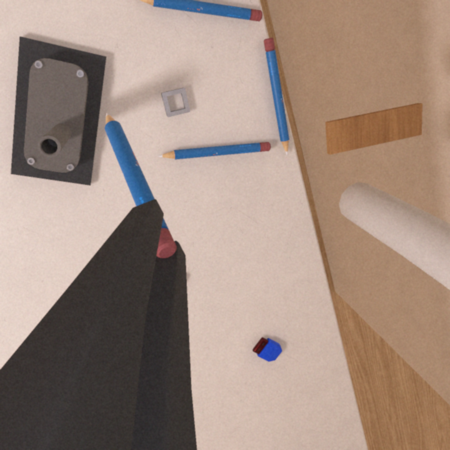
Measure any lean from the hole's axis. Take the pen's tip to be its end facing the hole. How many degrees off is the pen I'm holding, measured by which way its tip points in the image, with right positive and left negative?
-11°
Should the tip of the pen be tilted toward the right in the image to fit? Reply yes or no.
yes
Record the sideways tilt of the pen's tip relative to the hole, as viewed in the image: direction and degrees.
Left, 11°
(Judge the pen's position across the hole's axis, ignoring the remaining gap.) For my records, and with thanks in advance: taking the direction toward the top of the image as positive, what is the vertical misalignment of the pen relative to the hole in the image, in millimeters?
+21.8 mm
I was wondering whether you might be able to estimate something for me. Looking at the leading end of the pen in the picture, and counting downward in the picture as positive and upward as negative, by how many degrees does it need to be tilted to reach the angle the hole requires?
+26°
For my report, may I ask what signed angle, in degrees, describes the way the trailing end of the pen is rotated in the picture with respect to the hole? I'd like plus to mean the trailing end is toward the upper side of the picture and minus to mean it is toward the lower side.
-26°
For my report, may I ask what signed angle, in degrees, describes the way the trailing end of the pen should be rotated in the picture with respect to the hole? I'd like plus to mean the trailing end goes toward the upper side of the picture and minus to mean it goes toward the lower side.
+26°
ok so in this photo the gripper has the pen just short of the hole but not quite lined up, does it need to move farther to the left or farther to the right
farther to the left
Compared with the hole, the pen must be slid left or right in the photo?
Left
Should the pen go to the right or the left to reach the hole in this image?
The left
